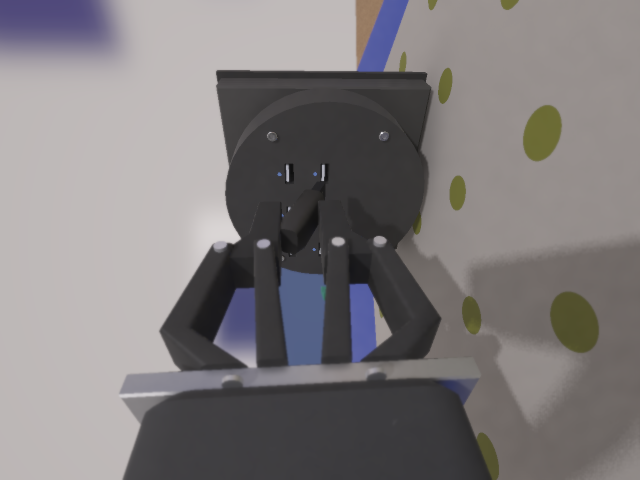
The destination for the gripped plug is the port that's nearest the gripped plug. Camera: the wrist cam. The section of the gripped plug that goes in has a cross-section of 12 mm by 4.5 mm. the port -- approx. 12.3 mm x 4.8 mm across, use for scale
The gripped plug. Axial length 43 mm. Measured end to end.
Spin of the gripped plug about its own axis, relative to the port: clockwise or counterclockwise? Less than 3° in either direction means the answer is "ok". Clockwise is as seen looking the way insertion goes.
ok

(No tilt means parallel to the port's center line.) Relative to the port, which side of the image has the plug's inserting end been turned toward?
Right

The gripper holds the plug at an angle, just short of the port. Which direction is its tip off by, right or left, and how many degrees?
Right, 20.8 degrees

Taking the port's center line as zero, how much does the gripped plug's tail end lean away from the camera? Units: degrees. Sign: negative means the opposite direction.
-5.5

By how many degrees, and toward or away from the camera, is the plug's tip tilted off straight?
5.5 degrees, away from the camera.

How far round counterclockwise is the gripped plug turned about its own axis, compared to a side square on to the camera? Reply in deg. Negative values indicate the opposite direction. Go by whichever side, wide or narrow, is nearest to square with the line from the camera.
28.5

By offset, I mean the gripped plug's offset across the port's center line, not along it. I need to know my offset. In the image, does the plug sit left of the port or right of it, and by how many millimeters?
Left of it, 3.3 mm

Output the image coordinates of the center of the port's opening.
[324, 173]

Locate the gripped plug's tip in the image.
[321, 192]

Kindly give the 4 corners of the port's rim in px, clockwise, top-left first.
[320, 163], [329, 163], [328, 183], [320, 183]

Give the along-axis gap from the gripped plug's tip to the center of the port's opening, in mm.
20.3 mm

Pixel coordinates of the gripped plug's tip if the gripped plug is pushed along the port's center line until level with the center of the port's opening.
[318, 173]

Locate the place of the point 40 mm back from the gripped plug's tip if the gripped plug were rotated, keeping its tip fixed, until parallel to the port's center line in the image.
[327, 243]
